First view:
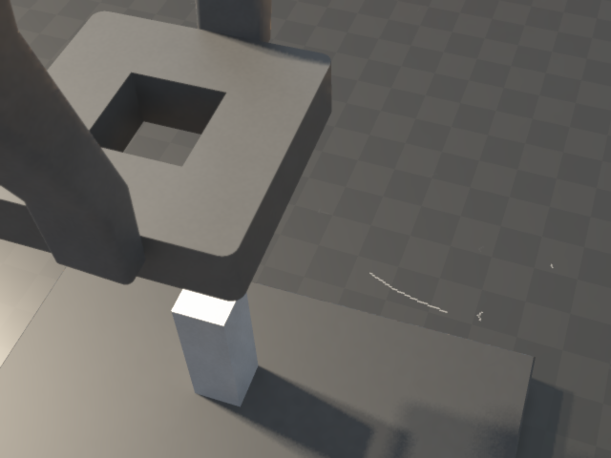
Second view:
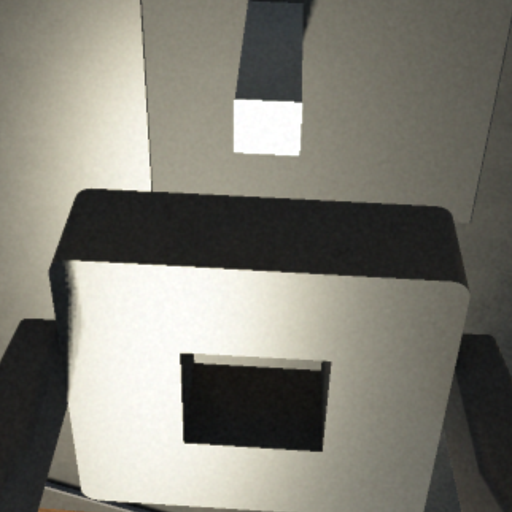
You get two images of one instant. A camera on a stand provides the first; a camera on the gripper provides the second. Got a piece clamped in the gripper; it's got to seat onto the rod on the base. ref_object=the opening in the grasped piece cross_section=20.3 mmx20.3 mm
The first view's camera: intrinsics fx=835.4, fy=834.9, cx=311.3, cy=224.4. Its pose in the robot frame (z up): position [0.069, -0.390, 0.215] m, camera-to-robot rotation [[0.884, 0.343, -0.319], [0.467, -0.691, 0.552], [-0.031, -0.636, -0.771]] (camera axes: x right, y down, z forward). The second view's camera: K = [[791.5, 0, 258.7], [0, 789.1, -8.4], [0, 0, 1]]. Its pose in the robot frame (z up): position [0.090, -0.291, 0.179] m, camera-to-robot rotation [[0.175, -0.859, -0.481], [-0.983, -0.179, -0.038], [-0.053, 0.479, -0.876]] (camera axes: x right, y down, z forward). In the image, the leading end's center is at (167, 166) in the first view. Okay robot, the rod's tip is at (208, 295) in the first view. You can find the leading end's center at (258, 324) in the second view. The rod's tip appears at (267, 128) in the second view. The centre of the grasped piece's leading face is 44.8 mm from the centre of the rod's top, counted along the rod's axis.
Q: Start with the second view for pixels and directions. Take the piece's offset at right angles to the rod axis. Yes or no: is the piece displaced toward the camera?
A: No
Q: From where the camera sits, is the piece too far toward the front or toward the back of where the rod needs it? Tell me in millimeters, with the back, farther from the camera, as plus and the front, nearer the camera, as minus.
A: +2.5 mm
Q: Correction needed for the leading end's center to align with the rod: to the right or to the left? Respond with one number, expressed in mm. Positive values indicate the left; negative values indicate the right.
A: 0.8
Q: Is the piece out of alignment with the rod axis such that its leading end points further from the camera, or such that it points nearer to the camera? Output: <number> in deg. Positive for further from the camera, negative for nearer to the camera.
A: 0
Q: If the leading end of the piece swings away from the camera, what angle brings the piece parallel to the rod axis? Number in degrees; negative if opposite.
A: 0
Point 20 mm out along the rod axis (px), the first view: (197, 244)
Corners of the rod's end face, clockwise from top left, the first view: (194, 267), (244, 281), (223, 325), (171, 311)
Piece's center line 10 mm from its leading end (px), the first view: (158, 129)
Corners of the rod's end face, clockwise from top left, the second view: (234, 99), (302, 103), (299, 155), (234, 152)
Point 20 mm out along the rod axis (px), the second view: (262, 197)
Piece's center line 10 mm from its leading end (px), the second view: (255, 383)
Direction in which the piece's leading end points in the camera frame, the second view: [0.05, -0.48, 0.88]
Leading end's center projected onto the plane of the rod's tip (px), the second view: (270, 137)
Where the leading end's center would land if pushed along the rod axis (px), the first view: (197, 295)
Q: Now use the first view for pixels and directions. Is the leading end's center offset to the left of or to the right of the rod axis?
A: Left
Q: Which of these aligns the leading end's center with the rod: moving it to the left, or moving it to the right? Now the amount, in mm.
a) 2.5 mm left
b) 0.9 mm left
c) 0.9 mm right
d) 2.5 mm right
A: d
